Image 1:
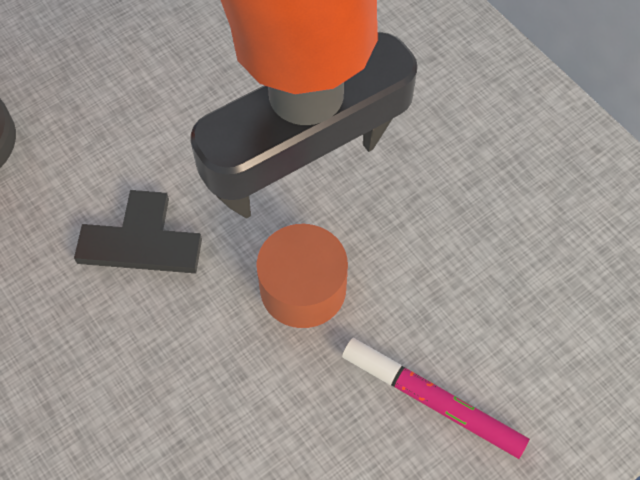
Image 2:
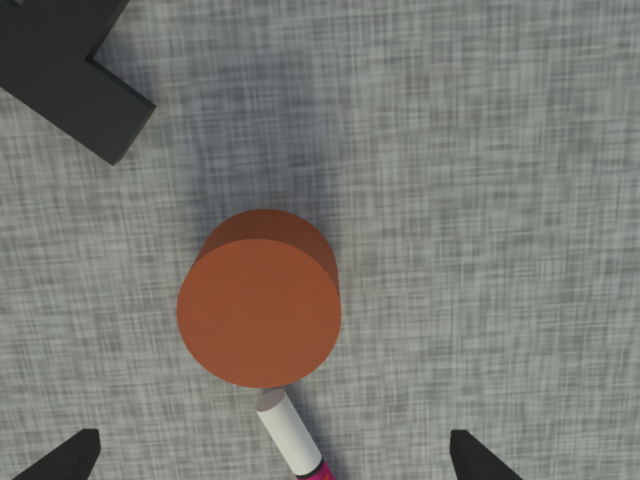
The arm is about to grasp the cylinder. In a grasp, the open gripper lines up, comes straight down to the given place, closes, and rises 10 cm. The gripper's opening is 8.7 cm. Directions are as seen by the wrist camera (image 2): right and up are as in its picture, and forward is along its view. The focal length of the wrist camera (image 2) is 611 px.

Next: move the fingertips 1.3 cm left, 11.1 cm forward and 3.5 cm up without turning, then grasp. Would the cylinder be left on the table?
No
